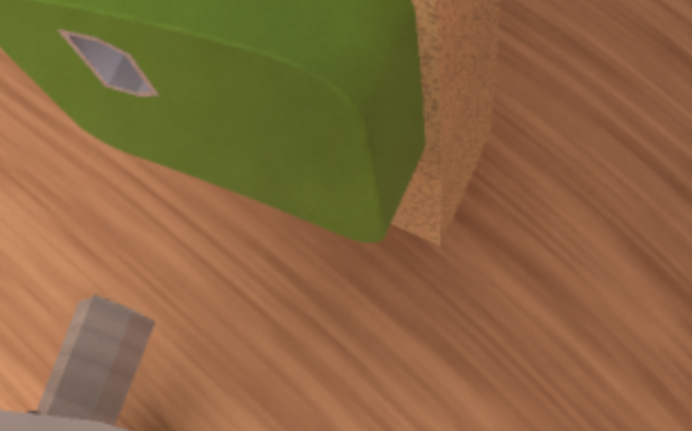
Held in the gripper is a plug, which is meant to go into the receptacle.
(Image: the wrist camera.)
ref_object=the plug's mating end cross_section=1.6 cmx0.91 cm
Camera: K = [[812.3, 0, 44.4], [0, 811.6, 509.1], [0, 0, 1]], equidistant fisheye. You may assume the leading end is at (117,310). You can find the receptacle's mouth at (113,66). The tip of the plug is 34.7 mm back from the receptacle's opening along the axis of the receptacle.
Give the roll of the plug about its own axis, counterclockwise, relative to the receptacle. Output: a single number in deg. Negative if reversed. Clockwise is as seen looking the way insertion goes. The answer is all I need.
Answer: -33
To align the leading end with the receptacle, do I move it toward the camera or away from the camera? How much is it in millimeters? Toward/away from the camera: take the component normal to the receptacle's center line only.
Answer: 10.0 mm away
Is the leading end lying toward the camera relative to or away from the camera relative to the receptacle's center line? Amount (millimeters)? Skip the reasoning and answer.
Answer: 10.0 mm toward
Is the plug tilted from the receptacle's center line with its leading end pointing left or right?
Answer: left
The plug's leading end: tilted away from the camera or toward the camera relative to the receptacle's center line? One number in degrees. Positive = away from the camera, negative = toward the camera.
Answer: 3
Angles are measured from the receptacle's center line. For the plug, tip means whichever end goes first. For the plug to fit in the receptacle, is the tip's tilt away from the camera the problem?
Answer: Yes
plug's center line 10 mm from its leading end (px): (90,377)
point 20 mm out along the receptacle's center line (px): (54,176)
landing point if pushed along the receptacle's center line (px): (225,98)
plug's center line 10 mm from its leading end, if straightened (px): (84,374)
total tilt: 6 deg
